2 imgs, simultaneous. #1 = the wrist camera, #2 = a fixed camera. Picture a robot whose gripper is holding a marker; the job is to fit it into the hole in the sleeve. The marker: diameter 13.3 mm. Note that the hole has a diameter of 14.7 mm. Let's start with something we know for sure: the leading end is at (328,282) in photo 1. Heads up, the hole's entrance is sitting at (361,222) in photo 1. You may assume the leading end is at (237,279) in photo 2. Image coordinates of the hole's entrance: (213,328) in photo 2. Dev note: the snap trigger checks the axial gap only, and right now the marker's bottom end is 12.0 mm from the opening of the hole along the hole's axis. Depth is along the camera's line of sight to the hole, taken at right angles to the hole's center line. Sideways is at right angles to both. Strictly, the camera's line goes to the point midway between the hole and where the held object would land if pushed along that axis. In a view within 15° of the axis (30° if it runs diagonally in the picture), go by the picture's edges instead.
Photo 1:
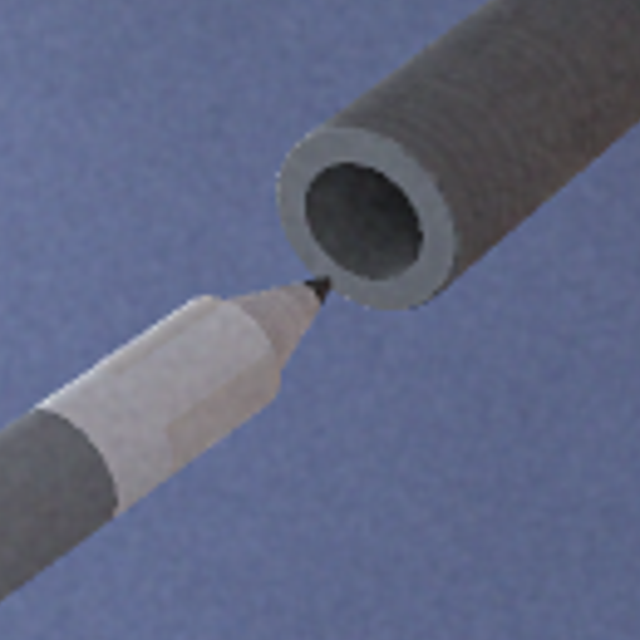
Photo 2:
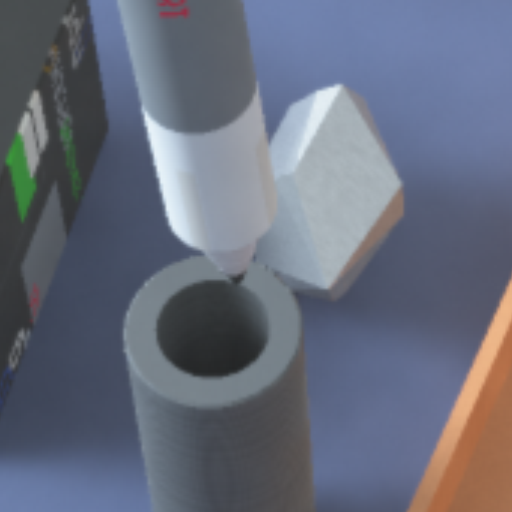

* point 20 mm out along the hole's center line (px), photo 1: (252,310)
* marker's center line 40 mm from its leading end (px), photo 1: (63,470)
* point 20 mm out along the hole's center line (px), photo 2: (203,242)
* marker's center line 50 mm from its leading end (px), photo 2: (186,29)
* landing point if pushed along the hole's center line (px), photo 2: (242,330)
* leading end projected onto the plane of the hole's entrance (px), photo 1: (392,229)

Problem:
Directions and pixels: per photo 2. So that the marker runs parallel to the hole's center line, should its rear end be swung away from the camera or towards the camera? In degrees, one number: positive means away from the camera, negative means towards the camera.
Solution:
-1

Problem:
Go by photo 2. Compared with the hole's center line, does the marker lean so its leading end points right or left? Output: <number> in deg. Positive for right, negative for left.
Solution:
3

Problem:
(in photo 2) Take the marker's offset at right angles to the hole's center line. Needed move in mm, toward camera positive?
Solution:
-1 mm

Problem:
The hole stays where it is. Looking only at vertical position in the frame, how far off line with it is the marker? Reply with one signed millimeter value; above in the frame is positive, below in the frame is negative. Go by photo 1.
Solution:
-3 mm

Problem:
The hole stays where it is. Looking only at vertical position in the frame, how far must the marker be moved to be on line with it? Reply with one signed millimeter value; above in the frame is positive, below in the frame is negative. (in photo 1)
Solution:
+3 mm
